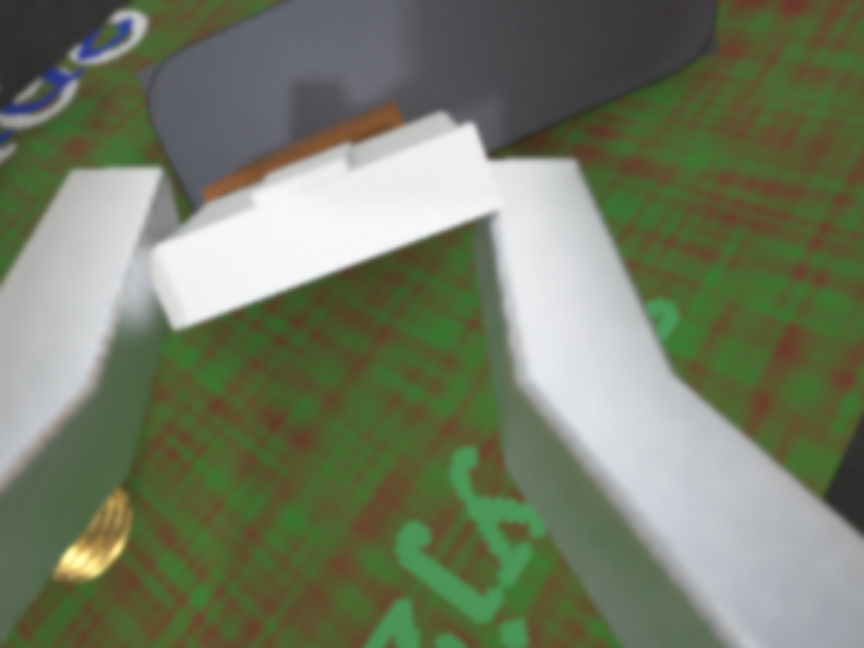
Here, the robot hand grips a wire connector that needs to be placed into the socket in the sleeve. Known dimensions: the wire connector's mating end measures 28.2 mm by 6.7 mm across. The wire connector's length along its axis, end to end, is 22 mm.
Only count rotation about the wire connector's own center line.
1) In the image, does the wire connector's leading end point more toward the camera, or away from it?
Away
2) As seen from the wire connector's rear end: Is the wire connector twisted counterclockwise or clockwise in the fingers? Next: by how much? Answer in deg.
Counterclockwise, 20°
